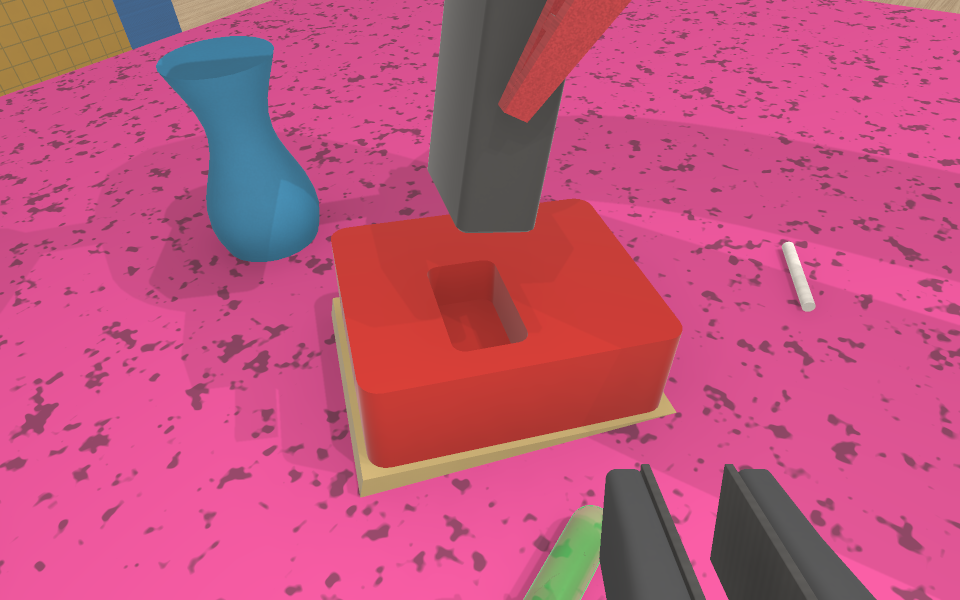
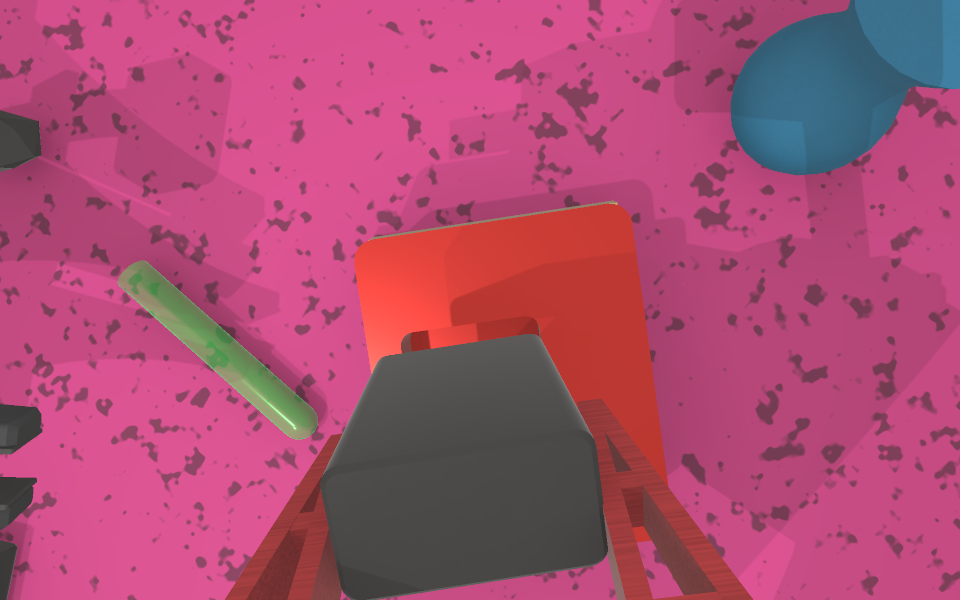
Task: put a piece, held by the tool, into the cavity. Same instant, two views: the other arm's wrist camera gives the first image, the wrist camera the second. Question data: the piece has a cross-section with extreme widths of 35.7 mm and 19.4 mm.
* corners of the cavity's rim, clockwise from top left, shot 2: [398, 334], [537, 314], [549, 393], [410, 412]
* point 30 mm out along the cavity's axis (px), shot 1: [477, 213]
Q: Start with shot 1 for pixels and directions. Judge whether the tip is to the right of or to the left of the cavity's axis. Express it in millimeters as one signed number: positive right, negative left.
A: -0.2
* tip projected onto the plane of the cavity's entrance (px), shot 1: [474, 301]
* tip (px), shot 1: [477, 199]
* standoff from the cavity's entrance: 34.2 mm
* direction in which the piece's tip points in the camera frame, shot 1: [-0.14, 0.81, 0.56]
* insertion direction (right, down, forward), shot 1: [-0.03, 0.76, 0.65]
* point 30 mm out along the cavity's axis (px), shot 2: [465, 384]
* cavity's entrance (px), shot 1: [475, 302]
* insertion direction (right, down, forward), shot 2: [0.05, -0.05, 1.00]
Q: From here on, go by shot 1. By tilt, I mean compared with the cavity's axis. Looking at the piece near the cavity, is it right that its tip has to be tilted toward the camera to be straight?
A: No
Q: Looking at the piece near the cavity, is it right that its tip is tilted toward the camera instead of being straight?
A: Yes
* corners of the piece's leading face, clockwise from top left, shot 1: [428, 170], [491, 171], [532, 232], [460, 233]
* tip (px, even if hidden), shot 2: [464, 387]
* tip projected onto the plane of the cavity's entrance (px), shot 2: [474, 363]
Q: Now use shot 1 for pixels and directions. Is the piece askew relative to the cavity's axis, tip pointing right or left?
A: left
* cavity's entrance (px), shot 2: [473, 363]
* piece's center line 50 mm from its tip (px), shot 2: [466, 500]
